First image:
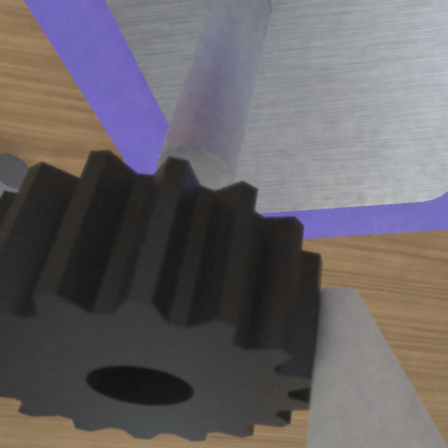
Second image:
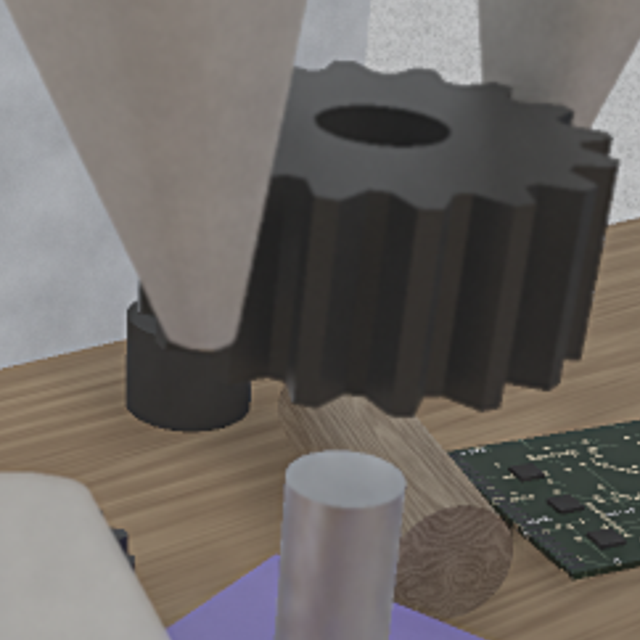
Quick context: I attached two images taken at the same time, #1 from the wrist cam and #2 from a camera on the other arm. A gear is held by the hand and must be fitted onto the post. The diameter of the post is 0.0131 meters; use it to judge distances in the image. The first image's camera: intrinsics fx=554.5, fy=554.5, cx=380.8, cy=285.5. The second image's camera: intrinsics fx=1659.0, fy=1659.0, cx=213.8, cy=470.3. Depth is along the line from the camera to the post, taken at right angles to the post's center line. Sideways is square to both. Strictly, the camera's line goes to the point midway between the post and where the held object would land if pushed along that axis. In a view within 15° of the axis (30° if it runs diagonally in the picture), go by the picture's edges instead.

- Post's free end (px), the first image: [196, 175]
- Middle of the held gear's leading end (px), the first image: [171, 263]
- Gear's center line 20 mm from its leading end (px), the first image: [141, 385]
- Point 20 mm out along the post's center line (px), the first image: [170, 268]
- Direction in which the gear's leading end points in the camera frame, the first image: [0.00, -0.84, 0.55]
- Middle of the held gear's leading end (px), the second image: [359, 314]
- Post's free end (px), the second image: [345, 478]
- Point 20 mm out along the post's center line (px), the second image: [360, 308]
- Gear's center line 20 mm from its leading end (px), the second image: [382, 127]
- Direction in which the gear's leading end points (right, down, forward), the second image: [-0.07, 0.87, 0.49]
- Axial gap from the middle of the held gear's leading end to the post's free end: 19.2 mm
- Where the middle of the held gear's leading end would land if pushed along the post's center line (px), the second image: [344, 477]
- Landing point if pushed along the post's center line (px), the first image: [196, 175]

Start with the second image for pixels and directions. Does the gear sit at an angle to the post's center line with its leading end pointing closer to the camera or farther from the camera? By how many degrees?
Farther, 1 degree

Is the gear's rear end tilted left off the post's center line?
No

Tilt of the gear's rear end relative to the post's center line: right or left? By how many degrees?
Right, 2 degrees
